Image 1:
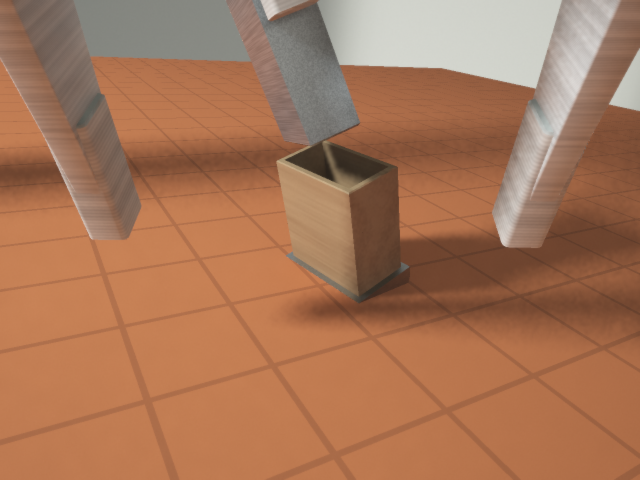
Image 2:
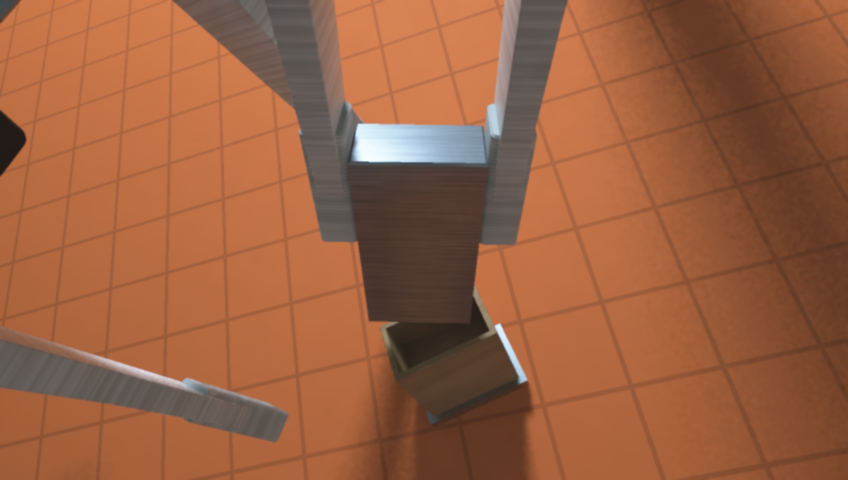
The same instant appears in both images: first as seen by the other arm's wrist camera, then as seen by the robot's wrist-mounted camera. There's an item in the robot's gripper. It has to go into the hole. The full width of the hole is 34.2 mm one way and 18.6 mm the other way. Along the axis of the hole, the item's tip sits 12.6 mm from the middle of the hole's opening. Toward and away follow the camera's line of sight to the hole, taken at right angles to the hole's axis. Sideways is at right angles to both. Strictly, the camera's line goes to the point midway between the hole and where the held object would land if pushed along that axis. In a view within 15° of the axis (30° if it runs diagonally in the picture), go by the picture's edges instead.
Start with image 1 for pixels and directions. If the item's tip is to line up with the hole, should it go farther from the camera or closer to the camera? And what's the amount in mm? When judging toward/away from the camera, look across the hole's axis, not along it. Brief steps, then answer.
Image 1: tip at [319, 134], hole at [334, 163]
Image 2: tip at [420, 302], hole at [435, 329]
Let g be the gap along the axis, d the offset away from image 1's camera, and s the offset to the right in image 1
s ≈ -3.8 mm
In image 1 it looks 9.9 mm out along the axis: 0.89 g + 0.45 d + 0.01 s = 9.9
In image 2 it looks 10.4 mm out along the axis: 0.5 g - 0.68 d - 0.53 s = 10.4
Solving: g = 12.7 mm, d = -3.0 mm
So: farther, 3.0 mm
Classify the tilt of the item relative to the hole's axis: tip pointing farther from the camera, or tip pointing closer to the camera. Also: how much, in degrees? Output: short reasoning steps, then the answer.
If it were straight, the item would be seen about 67° from end-on
It's seen about 82° from end-on
Its rear end leans 82 - 67 = 15° farther from the camera, so its tip points closer to the camera
So: closer, 15 deg
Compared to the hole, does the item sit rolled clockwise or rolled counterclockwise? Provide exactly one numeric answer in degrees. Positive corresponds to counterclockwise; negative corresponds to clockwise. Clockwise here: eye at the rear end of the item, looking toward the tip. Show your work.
Across its tip, its midline runs from [298, 144] to [340, 124]
Matched to the hole, that would run from [301, 143] to [337, 125]
So it's rolled about 19° clockwise
So: -19
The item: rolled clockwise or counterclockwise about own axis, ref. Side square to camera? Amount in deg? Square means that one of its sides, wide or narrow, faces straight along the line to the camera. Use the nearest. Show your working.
Across its tip, its midline runs from [298, 144] to [340, 124]
Square to the camera, that would run from [297, 143] to [342, 125]
So it's rolled about 16° counterclockwise
So: counterclockwise, 16 deg
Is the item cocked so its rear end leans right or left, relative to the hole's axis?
left
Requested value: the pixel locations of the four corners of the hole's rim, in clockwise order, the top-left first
[284, 159], [322, 141], [388, 166], [349, 188]
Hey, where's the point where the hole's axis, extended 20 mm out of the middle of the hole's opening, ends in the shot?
[328, 108]
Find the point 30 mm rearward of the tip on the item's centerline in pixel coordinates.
[284, 43]
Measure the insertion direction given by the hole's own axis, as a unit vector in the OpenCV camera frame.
[0.12, 0.81, 0.57]
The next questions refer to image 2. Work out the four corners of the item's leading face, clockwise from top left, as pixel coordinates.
[375, 283], [465, 285], [467, 322], [371, 320]
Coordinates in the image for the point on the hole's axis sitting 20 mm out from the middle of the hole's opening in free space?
[416, 303]
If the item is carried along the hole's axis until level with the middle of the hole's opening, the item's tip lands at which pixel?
[431, 318]
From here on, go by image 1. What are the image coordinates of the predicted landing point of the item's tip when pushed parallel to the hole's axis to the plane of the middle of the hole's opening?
[324, 168]
